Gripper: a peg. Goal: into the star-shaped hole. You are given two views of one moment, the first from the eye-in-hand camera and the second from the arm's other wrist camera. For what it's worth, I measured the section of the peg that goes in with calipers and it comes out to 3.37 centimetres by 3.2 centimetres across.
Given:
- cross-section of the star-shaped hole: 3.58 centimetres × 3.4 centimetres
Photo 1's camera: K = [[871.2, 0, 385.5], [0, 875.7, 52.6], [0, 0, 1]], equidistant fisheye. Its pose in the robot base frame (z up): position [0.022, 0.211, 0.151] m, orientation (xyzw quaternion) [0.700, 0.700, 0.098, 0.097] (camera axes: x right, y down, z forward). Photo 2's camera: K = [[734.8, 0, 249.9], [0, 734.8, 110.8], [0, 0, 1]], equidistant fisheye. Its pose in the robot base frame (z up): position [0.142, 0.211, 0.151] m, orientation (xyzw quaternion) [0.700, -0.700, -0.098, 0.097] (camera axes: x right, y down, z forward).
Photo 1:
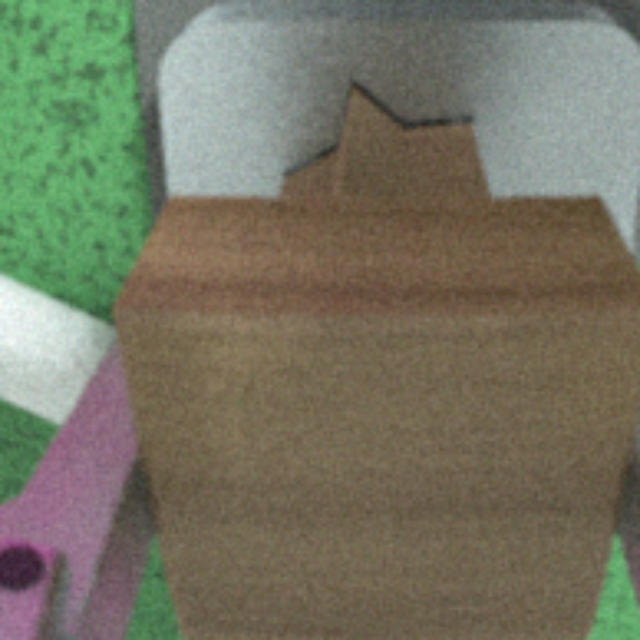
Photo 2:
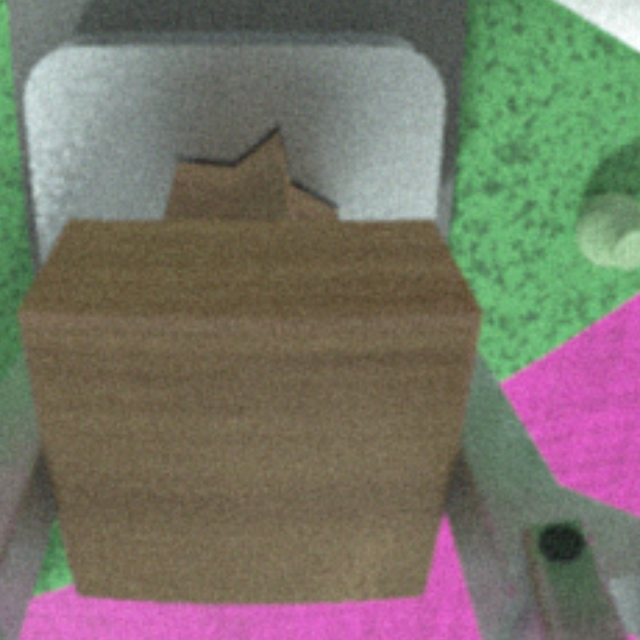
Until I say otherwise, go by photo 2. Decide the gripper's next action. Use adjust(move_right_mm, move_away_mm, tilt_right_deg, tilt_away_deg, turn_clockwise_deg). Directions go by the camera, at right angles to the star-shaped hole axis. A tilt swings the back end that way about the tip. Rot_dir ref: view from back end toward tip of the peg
adjust(-0.1, 0.0, 0, 0, 0)
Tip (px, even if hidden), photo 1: (385, 178)
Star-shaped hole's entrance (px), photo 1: (386, 175)
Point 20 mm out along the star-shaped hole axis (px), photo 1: (387, 228)
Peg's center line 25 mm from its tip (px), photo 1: (385, 247)
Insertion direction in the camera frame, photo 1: [0.00, -0.27, 0.96]
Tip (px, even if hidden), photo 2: (250, 208)
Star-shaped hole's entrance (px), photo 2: (249, 206)
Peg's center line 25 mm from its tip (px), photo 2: (250, 266)
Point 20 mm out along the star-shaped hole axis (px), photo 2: (249, 250)
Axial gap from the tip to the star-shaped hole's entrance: 0.12 cm
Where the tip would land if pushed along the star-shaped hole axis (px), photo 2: (250, 206)
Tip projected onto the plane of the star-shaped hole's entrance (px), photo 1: (385, 175)
